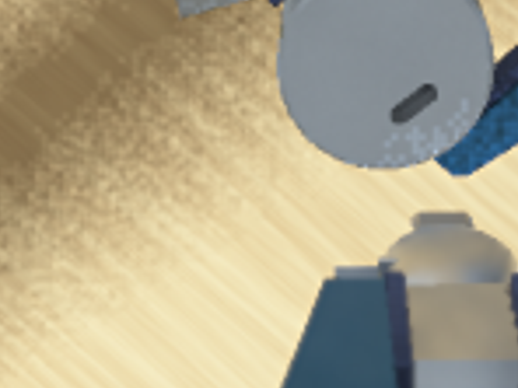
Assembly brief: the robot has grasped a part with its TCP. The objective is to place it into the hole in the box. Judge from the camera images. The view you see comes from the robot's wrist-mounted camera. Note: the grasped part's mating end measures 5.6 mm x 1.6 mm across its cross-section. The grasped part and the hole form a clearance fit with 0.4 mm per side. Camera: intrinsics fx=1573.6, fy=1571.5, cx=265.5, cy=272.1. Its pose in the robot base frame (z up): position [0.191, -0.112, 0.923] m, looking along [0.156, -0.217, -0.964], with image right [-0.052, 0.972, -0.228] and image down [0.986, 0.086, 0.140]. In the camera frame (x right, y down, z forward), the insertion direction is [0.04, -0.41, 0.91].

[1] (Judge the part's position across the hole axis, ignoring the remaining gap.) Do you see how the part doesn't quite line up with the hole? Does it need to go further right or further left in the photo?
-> It needs to go further left.

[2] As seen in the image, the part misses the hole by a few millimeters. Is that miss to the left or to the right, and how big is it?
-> To the right, 1 mm

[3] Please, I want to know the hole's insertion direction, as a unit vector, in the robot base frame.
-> [-0.26, -0.19, -0.95]

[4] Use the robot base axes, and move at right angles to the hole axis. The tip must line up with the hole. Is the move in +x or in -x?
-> +x

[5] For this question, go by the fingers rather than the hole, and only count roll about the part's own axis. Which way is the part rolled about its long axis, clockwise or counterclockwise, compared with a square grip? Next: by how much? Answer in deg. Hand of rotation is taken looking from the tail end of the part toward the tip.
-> Counterclockwise, 1°

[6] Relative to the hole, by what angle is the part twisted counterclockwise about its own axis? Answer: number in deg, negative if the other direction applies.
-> -38

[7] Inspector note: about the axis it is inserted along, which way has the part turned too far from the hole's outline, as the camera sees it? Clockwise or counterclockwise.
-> clockwise

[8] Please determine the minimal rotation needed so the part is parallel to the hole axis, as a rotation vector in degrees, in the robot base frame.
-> [0, 0, 0]

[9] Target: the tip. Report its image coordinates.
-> (441, 219)

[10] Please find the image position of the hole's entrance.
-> (413, 104)

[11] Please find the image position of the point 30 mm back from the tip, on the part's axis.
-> (466, 370)

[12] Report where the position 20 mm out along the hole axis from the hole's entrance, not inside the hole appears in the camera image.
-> (422, 165)

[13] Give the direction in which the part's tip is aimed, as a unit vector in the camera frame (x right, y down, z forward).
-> [0.04, -0.41, 0.91]

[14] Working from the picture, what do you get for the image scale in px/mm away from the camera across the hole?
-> 8.4

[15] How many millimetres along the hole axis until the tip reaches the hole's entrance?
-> 36 mm

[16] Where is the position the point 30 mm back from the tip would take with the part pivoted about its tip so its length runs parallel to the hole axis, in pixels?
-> (466, 370)

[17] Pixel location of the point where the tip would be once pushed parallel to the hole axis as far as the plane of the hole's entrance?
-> (421, 97)
